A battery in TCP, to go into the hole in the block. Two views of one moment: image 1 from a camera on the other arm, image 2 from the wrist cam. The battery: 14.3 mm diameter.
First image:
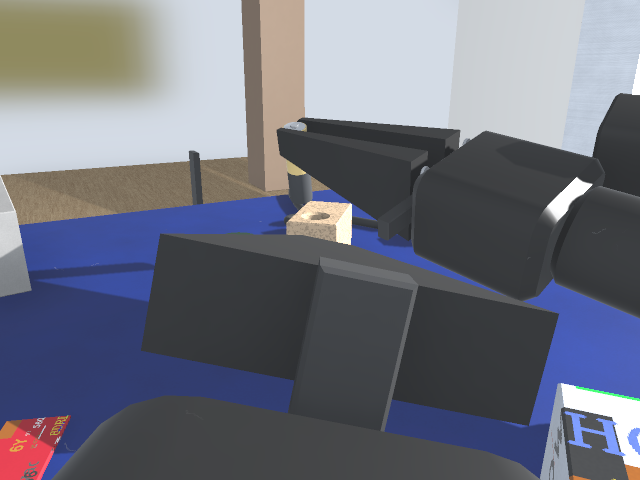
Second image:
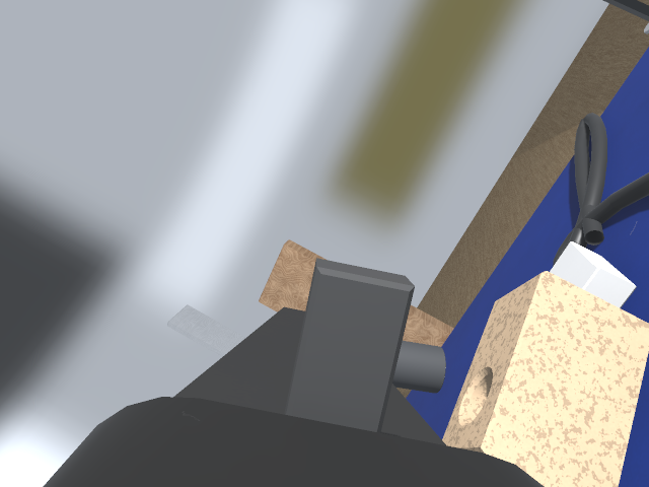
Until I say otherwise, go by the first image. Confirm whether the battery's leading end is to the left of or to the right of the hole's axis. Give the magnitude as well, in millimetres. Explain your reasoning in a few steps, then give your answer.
Tip at [301, 198], hole at [315, 215]
Gap along the axis ≈ 9.7 mm
Pushed straight in, it lands at [301, 212]
Its miss has a component of 14.1 px to the left
Scale that way ≈ 1.56 px/mm
Offset = 14.1 / 1.56 = 9.0 mm
Answer: left, 9.0 mm

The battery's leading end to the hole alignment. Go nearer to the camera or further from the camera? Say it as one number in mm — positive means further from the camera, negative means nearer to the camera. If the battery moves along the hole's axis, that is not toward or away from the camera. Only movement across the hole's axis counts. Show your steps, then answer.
The first image: tip at [301, 198], hole at [315, 215]
The second image: tip at [438, 369], hole at [475, 395]
Let g be the gap along the axis, d the offset away from the first image's camera, and s the offset to the right in the first image
s ≈ -9.0 mm
In the first image it looks 11.3 mm out along the axis: 0.96 g + 0.27 d = 11.3
In the second image it looks -1.6 mm across the axis (down is positive): -0.86 d - 0.52 s = -1.6
Solving: g = 9.7 mm, d = 7.3 mm
Answer: -7.3

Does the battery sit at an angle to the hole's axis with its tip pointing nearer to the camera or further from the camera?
further
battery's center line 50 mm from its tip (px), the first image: [294, 126]
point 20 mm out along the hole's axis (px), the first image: [315, 184]
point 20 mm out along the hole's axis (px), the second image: [412, 361]
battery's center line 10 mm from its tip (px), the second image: [407, 364]
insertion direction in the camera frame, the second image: [0.88, 0.47, -0.09]
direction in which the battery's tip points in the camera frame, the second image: [0.98, 0.17, 0.07]
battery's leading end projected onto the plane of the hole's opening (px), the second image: [466, 385]
